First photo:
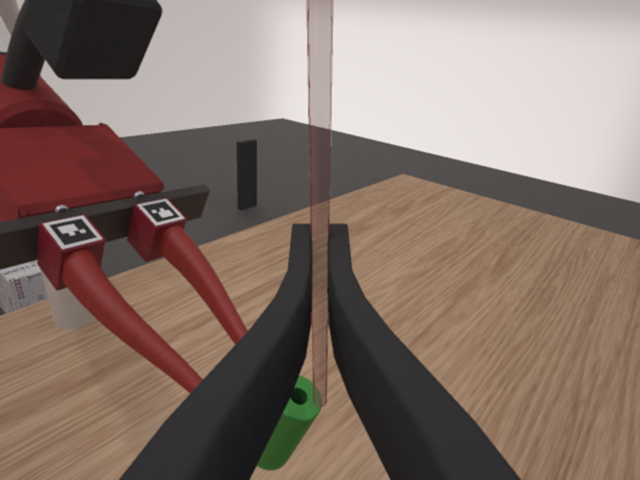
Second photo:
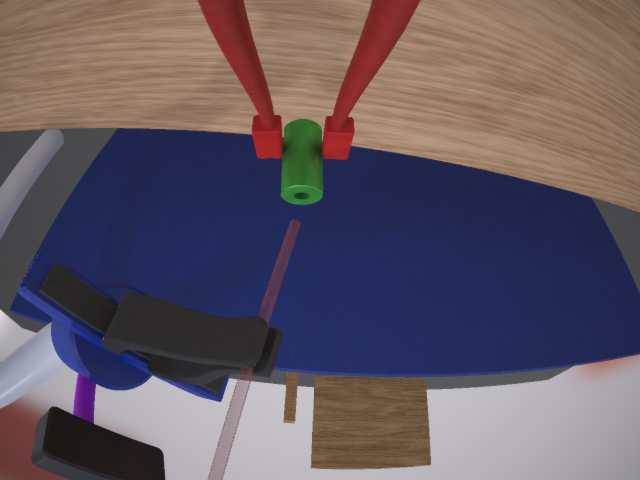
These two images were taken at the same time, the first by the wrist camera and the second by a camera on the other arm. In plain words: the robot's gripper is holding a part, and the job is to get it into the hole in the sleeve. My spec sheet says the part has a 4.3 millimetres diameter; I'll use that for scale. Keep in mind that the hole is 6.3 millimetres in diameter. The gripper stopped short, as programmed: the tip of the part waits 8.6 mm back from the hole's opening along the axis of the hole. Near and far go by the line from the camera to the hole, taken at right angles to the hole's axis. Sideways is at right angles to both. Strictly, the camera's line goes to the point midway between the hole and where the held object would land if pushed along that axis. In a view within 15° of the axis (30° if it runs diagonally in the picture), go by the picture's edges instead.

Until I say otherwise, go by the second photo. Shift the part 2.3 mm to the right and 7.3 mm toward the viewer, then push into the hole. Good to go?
Not yet. Swing the part's back end 14 deg to the right and 16 deg away from the viewer, pivoting on its tip. Then make that move, and push it straight in.
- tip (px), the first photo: (319, 401)
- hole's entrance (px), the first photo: (298, 396)
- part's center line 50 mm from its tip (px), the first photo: (319, 277)
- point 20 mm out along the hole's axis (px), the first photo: (320, 358)
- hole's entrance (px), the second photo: (301, 196)
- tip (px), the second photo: (295, 222)
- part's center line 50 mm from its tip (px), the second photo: (258, 335)
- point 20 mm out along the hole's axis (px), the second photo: (301, 243)
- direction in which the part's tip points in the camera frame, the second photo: [0.21, -0.78, 0.59]
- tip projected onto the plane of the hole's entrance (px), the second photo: (295, 203)
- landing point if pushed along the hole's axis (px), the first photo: (310, 416)
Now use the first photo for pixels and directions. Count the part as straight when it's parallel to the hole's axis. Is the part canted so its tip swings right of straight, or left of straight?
Right
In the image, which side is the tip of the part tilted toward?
Right
